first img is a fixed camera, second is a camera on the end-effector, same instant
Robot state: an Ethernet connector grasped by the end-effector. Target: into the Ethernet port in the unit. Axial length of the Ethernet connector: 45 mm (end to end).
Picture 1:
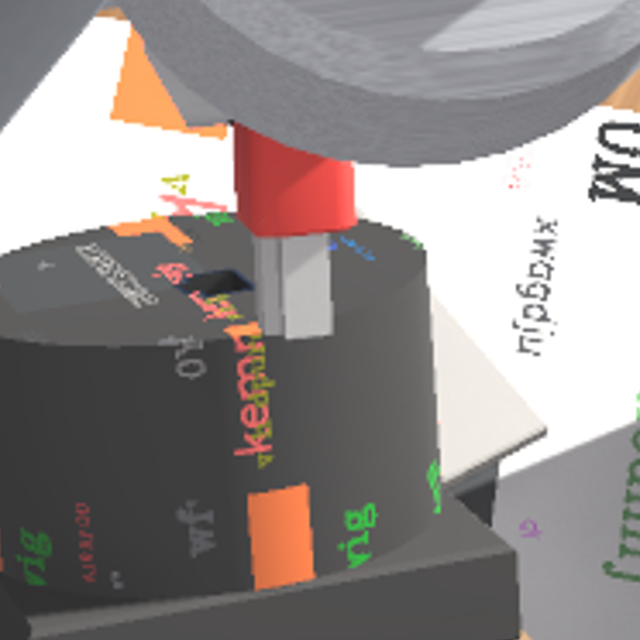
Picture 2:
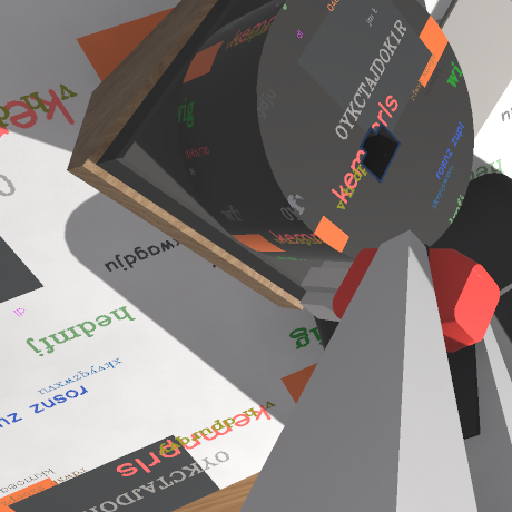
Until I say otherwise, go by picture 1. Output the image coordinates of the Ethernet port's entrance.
(219, 282)
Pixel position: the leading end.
(300, 328)
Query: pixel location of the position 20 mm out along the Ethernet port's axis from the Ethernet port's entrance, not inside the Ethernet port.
(208, 153)
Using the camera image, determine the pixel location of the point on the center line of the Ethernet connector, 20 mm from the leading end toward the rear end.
(293, 188)
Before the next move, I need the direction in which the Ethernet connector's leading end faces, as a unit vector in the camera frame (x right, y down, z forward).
[0.08, 0.94, 0.34]
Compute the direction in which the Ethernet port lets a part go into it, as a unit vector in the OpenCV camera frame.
[0.11, 0.92, 0.37]
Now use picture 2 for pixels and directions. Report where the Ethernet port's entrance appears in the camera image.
(380, 152)
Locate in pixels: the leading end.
(320, 289)
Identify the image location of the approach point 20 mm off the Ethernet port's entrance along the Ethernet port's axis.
(437, 143)
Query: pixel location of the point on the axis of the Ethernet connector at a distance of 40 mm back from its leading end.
(457, 301)
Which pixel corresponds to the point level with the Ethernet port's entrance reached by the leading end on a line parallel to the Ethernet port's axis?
(312, 289)
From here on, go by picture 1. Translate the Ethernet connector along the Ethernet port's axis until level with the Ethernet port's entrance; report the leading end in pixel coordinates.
(301, 349)
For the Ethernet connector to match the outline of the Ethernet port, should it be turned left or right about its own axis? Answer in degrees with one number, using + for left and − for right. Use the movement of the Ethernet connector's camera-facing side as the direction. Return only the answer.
-4.5
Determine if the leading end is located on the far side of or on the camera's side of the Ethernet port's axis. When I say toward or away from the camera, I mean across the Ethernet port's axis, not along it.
camera's side
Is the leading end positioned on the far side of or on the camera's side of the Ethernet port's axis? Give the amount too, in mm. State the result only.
camera's side, 39 mm
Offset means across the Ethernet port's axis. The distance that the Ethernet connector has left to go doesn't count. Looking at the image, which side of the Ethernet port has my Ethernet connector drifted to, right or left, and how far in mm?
Right, 11 mm
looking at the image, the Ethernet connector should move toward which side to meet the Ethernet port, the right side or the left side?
the left side
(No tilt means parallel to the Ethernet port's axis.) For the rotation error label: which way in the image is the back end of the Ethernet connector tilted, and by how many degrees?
Right, 1.9°
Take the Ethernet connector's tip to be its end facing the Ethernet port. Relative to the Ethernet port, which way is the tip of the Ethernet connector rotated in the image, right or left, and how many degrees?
Left, 1.9 degrees
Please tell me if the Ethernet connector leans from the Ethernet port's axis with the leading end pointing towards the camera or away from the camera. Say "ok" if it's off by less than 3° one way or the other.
ok
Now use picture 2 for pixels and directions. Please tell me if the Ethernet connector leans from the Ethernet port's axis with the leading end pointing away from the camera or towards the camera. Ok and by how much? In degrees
towards, 2.6°
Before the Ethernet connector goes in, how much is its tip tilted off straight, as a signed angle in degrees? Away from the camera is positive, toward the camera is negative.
-2.6°
